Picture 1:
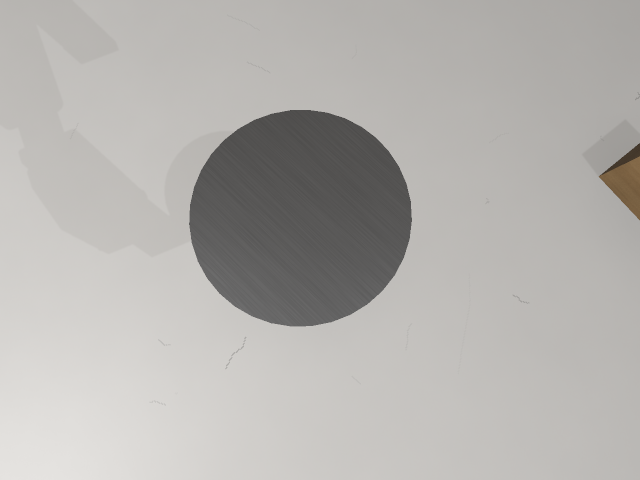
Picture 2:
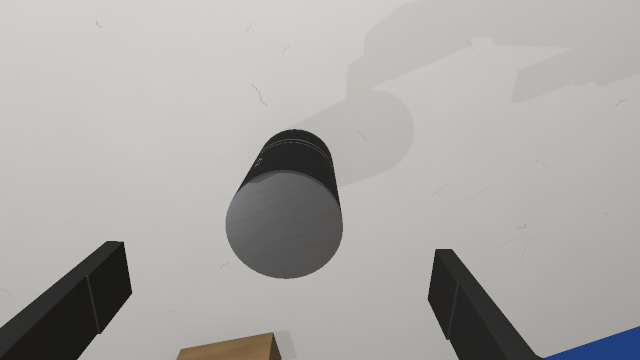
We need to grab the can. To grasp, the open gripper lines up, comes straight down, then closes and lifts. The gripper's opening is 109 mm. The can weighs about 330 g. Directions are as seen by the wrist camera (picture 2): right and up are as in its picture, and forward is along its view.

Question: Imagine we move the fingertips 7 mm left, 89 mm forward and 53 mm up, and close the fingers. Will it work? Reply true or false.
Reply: false

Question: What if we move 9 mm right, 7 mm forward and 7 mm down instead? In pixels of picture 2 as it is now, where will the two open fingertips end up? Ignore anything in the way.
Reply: (161, 280) and (448, 286)

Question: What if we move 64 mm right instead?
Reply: (307, 268) and (607, 274)

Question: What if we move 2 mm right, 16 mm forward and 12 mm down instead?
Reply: (154, 287) and (423, 293)

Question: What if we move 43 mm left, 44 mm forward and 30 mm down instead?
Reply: (87, 308) and (314, 312)

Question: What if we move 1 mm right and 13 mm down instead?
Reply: (132, 304) and (434, 310)

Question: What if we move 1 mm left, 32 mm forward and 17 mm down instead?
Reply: (165, 289) and (408, 294)
